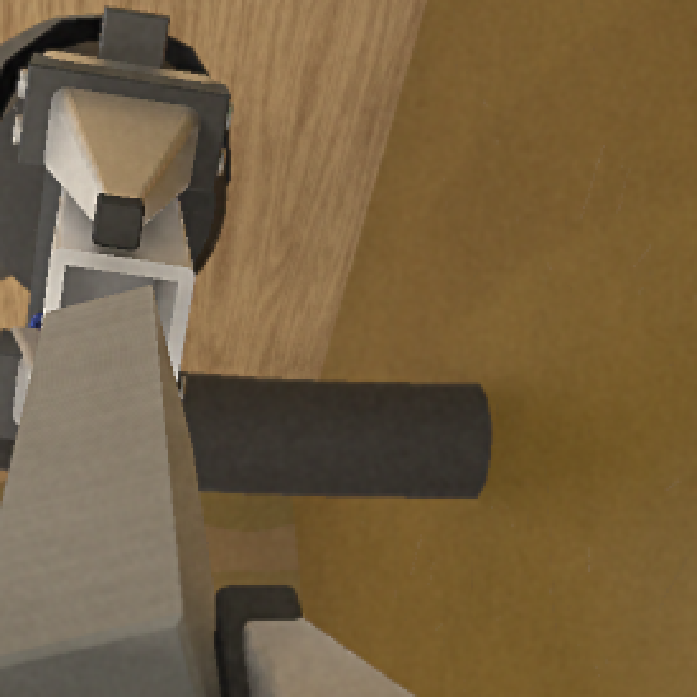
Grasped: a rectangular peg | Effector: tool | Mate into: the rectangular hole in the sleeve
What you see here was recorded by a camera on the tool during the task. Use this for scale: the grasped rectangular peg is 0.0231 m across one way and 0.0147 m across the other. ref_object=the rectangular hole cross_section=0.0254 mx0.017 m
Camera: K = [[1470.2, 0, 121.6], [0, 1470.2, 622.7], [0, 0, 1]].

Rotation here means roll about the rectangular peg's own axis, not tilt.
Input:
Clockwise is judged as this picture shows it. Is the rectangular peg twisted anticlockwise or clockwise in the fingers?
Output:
Anticlockwise
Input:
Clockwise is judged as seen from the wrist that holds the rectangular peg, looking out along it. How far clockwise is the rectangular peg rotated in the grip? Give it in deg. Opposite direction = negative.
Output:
-14
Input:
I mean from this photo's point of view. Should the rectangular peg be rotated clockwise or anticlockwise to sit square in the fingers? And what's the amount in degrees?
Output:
Clockwise, 14 deg
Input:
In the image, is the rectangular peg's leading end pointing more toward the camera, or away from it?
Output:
Away
